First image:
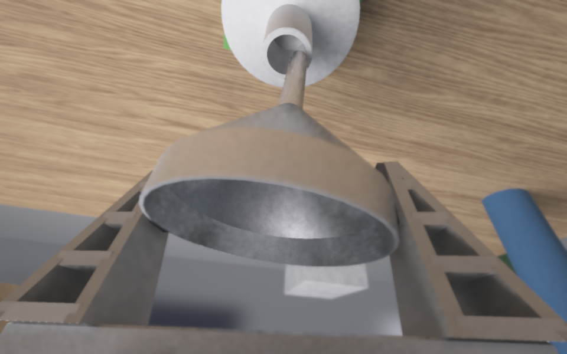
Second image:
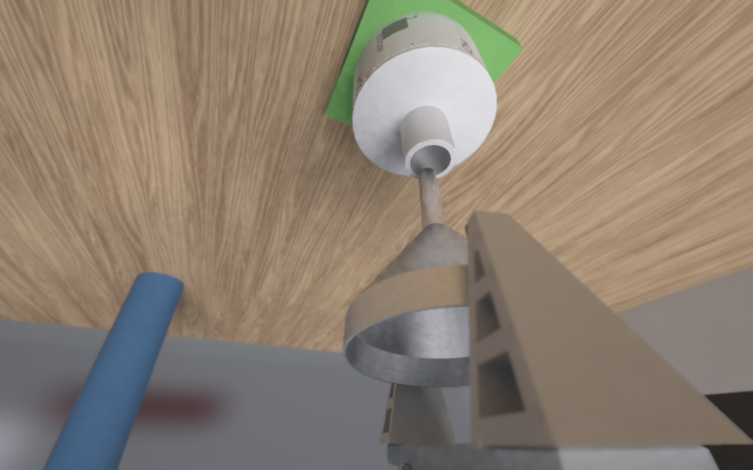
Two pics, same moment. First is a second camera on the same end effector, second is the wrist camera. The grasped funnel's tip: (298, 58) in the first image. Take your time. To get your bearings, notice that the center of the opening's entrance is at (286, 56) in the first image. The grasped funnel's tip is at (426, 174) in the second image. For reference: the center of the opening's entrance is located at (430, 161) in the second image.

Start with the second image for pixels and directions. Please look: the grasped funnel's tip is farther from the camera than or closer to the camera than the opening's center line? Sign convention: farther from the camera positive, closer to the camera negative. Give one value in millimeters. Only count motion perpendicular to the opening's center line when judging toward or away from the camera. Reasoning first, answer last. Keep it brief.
The second image: tip at (426, 174), opening at (430, 161)
The first image: tip at (298, 58), opening at (286, 56)
Let g be the gap along the axis, d the offset away from the second image's camera, and s the offset to the right in the second image
s ≈ -2.5 mm
In the second image it looks 5.3 mm out along the axis: 0.67 g + 0.75 d + 0.01 s = 5.3
In the first image it looks 0.5 mm out along the axis: 0.46 g - 0.48 d - 0.75 s = 0.5
Solving: g = 2.3 mm, d = 5.1 mm
Answer: 5.1
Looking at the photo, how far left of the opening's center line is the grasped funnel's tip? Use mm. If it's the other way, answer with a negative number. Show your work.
Tip at (426, 174), opening at (430, 161)
Gap along the axis ≈ 2.3 mm
Pushed straight in, it lands at (426, 171)
Its miss has a component of 5.6 px left
Scale that way ≈ 2.24 px/mm
Offset = 5.6 / 2.24 = 2.5 mm
Answer: 2.5
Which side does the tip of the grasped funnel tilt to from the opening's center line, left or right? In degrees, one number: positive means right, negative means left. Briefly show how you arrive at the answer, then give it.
Tip at (426, 174)
50 mm back along its center line: (439, 263)
If it were straight, that would be at (443, 270)
The difference has a component of 2.4 px left
At about 2.86 px/mm, that's 2.4 / 2.86 = 0.8 mm
Its back end leans asin(0.8 / 50) = 1° that way, so its tip points right
Answer: 1
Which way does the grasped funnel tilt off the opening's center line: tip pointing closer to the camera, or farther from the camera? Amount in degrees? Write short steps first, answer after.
Tip at (426, 174)
50 mm back along its center line: (439, 263)
If it were straight, that would be at (443, 270)
The difference has a component of 6.5 px closer to the camera
At about 1.36 px/mm, that's 6.5 / 1.36 = 4.8 mm
Its back end leans asin(4.8 / 50) = 6° that way, so its tip points farther from the camera
Answer: Farther, 6°
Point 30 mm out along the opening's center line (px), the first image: (282, 96)
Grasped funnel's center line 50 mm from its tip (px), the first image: (284, 144)
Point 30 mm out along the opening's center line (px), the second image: (440, 213)
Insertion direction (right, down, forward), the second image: [-0.02, -0.81, 0.59]
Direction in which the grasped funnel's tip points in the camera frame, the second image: [0.02, -0.76, 0.65]
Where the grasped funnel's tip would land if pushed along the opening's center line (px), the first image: (299, 56)
